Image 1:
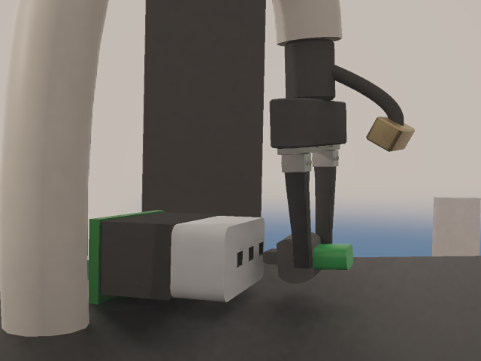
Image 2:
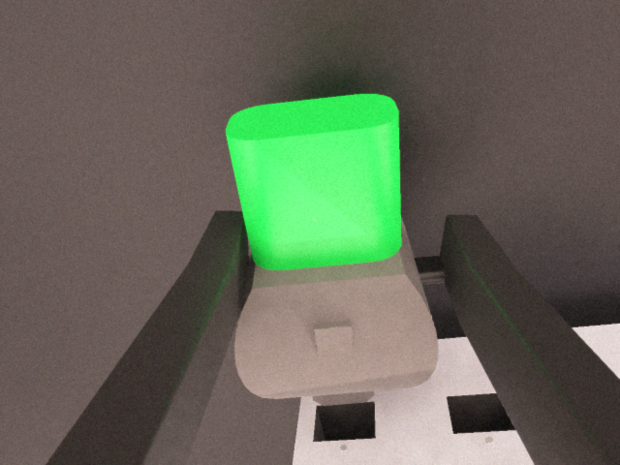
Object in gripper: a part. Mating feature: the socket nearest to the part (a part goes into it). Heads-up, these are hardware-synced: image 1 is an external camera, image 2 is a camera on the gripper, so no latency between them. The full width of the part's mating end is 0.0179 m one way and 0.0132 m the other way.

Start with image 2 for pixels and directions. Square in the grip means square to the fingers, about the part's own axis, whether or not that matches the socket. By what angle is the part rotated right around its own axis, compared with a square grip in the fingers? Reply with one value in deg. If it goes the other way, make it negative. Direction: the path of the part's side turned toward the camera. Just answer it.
0
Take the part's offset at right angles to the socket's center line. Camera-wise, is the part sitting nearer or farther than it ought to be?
farther
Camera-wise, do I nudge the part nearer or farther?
nearer
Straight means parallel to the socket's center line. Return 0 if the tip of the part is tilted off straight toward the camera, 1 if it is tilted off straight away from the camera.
1
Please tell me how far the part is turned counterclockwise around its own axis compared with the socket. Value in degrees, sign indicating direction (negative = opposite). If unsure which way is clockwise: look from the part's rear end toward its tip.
5
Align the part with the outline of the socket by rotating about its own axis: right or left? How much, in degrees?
Left, 5°
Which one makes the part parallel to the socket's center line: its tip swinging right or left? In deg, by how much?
Right, 4°
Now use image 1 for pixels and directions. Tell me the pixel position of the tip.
[264, 256]
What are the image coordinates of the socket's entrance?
[261, 248]
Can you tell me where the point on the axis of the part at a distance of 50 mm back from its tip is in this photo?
[311, 256]
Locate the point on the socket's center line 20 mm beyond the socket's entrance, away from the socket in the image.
[279, 249]
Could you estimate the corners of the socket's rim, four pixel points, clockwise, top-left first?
[259, 243], [263, 241], [263, 254], [258, 256]
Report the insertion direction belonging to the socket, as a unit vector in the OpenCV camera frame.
[-0.96, -0.03, 0.28]
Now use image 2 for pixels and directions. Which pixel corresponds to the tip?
[343, 391]
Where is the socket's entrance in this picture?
[344, 421]
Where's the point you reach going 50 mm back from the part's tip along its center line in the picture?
[328, 260]
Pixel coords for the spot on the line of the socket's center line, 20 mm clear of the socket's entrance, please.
[333, 372]
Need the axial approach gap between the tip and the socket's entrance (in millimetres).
4.3 mm
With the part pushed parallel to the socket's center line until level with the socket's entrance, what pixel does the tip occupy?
[345, 401]
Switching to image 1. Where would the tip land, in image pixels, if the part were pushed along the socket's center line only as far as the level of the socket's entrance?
[260, 256]
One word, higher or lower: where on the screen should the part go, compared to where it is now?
higher
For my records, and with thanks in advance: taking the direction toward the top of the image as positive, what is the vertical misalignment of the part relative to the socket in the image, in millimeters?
-7.5 mm
